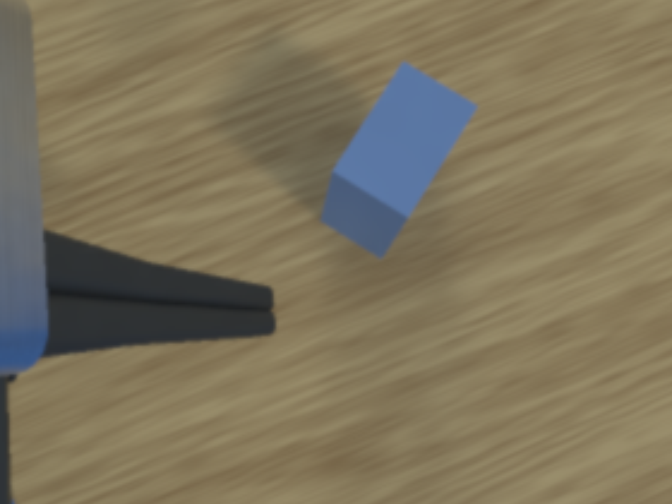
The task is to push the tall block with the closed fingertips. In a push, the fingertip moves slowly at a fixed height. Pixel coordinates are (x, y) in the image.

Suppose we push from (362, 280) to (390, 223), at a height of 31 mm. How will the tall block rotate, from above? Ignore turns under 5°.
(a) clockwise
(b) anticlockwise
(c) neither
b
